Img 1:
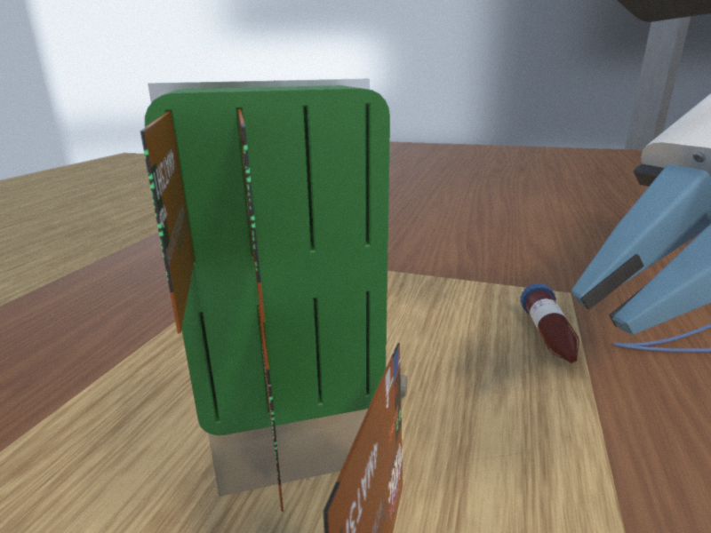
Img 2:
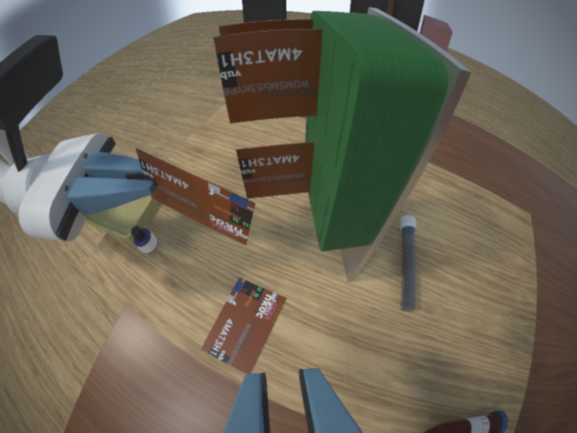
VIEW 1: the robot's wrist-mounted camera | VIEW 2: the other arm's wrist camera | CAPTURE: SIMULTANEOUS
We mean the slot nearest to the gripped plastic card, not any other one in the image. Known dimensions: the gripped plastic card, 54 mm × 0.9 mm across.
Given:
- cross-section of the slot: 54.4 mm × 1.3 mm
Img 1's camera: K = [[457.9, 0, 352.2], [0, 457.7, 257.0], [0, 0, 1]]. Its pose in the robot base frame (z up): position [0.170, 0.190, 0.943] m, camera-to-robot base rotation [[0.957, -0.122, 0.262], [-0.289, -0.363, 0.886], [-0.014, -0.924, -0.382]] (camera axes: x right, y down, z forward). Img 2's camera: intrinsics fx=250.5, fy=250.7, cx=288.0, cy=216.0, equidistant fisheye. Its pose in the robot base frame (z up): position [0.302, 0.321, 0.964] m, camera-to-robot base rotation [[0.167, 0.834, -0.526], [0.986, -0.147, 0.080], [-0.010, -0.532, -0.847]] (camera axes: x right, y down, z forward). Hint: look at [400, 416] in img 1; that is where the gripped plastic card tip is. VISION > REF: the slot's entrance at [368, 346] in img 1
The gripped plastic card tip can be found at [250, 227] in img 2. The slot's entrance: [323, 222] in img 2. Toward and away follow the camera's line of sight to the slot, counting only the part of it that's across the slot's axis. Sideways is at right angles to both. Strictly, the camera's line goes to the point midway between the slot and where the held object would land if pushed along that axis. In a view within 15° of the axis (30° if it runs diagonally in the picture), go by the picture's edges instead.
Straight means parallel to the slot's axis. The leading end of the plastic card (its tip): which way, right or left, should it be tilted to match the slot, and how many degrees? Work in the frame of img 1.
Left, 20°
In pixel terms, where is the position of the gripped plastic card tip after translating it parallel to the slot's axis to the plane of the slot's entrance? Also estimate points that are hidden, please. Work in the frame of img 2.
[323, 219]
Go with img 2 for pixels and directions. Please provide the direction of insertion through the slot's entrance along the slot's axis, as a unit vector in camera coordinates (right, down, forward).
[0.99, -0.11, 0.05]
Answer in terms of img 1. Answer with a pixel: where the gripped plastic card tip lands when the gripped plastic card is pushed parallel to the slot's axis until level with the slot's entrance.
[365, 344]
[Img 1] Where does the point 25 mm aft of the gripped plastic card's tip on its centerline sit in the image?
[388, 455]
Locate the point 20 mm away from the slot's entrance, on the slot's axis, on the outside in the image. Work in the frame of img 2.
[292, 225]
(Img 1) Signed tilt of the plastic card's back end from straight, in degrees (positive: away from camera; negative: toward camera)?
-24°
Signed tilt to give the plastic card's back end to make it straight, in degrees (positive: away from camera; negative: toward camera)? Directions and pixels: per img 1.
+24°
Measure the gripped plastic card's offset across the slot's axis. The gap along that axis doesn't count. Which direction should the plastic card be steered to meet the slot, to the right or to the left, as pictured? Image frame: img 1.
It should be steered to the right.
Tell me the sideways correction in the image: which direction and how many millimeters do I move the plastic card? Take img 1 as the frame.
Right, 0.8 mm
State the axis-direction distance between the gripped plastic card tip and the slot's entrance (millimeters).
46.8
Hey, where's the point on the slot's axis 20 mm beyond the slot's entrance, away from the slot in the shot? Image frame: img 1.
[381, 373]
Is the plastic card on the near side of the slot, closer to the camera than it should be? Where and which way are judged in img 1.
Yes
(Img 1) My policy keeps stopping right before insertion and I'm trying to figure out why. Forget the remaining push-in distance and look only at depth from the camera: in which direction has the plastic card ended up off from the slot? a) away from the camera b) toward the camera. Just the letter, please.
b
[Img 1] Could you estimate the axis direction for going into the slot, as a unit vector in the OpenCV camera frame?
[-0.24, -0.37, 0.90]
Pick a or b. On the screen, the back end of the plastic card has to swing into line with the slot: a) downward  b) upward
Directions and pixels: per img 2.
a
